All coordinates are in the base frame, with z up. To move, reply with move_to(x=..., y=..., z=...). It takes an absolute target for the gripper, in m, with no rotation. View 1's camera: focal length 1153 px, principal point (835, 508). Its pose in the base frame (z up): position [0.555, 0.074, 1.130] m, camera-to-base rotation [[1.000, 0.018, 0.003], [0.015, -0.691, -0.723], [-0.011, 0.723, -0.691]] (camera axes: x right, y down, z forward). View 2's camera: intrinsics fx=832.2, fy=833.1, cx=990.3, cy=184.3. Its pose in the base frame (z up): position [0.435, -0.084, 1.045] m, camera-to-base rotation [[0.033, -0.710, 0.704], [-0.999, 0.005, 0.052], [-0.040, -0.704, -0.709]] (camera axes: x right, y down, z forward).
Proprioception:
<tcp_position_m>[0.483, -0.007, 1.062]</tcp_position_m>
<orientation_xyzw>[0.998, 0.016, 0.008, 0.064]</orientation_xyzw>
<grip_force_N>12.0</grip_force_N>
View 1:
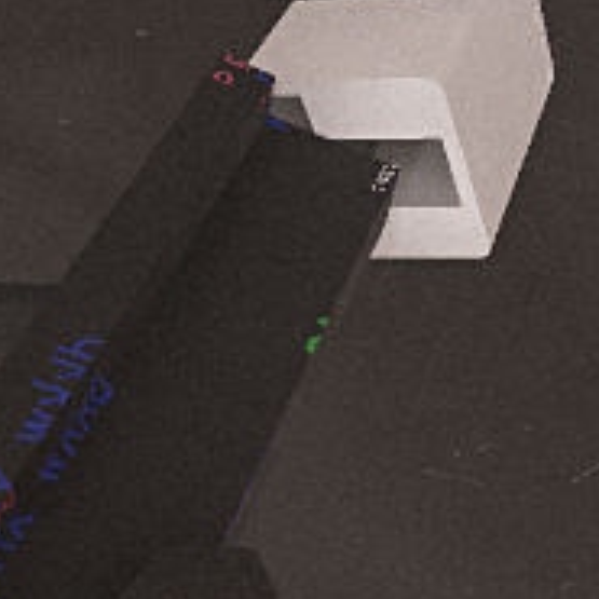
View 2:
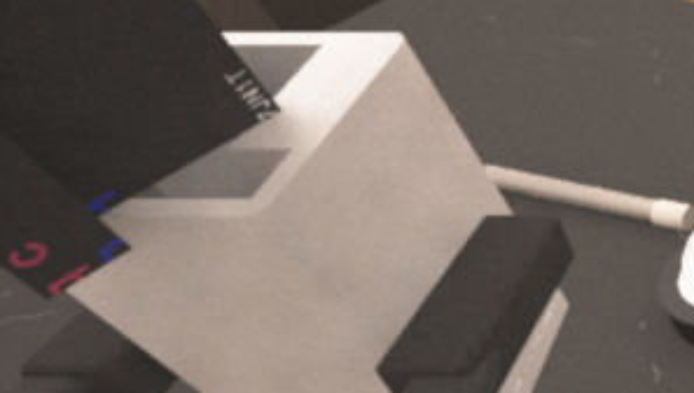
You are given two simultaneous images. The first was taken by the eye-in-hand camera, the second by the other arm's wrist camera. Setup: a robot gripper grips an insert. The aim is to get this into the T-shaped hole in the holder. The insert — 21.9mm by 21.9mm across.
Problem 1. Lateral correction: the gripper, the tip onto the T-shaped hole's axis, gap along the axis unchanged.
move_to(x=0.490, y=-0.009, z=1.062)
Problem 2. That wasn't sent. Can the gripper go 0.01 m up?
move_to(x=0.483, y=-0.007, z=1.072)
